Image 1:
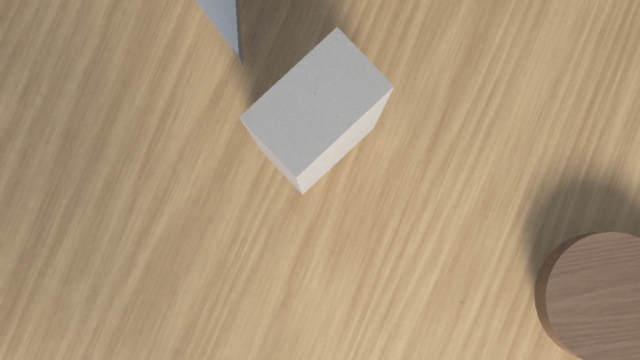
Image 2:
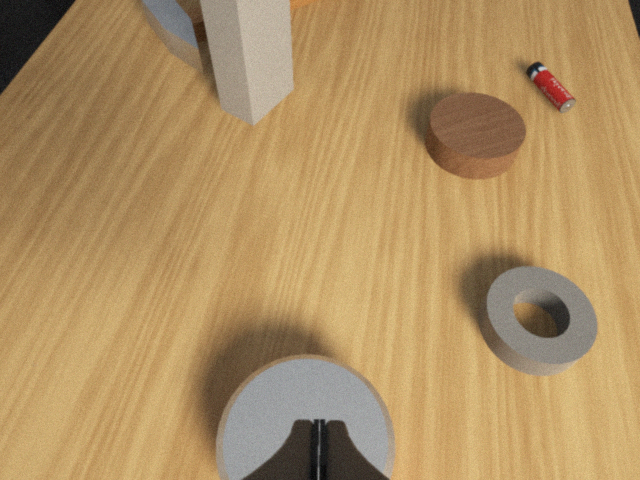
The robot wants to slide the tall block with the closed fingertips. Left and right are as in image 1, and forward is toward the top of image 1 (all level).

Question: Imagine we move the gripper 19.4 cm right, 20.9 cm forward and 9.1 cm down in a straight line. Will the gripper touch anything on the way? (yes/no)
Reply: no
